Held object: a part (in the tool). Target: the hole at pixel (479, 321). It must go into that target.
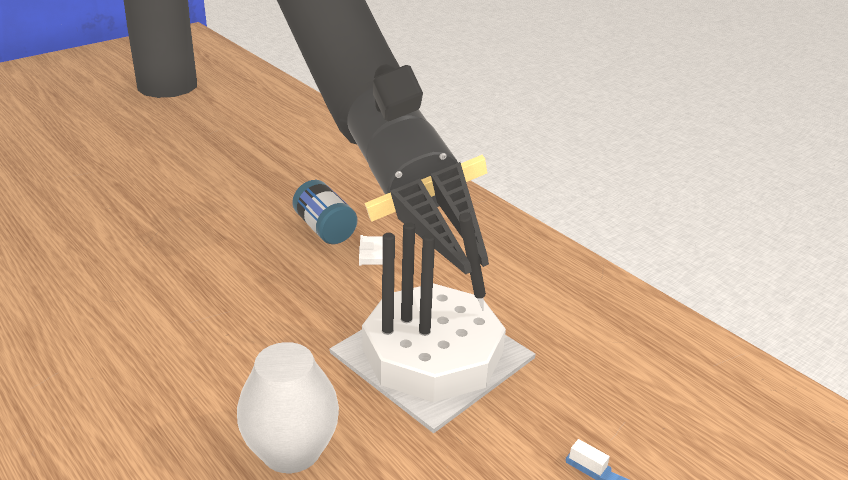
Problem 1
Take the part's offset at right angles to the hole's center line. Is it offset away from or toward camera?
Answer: Away
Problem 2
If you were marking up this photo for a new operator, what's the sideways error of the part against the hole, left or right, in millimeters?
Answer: Right, 2.1 mm
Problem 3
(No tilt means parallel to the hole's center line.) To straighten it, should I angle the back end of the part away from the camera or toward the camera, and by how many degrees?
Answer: Away from the camera, 15 degrees
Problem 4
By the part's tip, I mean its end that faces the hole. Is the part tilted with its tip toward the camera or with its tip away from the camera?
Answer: It's tilted 15° with its tip away from the camera.
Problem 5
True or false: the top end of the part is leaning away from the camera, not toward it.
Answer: False
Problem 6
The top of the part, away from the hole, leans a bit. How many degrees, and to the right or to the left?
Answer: 10° to the left
